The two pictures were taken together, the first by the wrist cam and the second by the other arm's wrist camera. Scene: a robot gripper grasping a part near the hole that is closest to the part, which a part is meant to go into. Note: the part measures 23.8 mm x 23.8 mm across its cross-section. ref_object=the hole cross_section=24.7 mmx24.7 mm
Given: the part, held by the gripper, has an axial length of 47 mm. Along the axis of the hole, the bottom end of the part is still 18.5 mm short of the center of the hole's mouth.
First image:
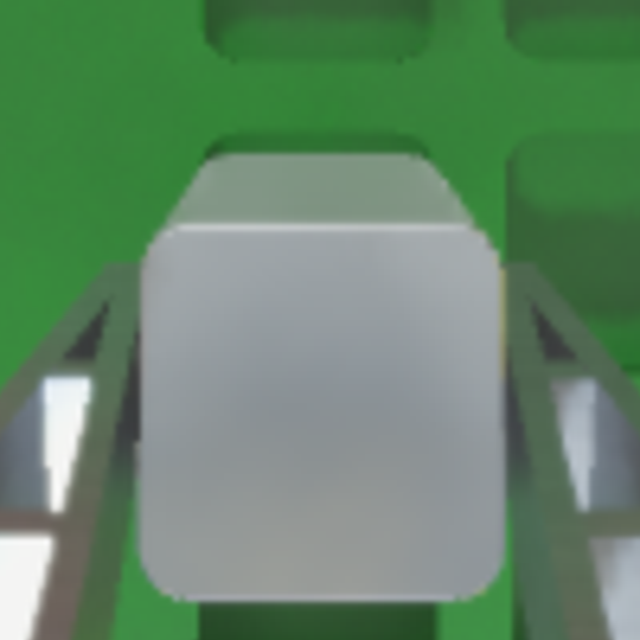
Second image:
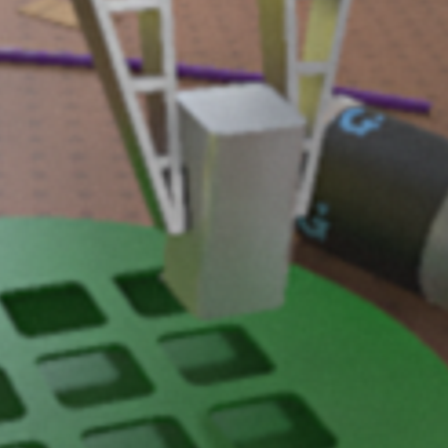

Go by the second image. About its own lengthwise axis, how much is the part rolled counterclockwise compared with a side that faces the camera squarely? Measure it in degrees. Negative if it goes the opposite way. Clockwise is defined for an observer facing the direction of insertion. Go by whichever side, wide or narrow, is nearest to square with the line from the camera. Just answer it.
27.5
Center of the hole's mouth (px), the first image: (317, 251)
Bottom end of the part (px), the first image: (318, 283)
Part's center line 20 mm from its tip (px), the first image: (319, 326)
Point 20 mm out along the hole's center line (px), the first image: (317, 285)
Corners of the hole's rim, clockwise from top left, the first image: (201, 132), (433, 132), (435, 373), (199, 373)
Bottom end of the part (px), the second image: (222, 289)
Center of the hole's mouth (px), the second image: (216, 353)
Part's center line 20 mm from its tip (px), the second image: (229, 216)
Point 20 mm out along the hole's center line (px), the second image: (223, 284)
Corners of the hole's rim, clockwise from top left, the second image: (152, 336), (239, 321), (282, 371), (190, 388)
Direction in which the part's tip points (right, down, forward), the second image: [-0.06, 0.81, 0.59]
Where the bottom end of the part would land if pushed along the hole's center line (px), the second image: (215, 353)
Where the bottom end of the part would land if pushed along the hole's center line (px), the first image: (318, 252)
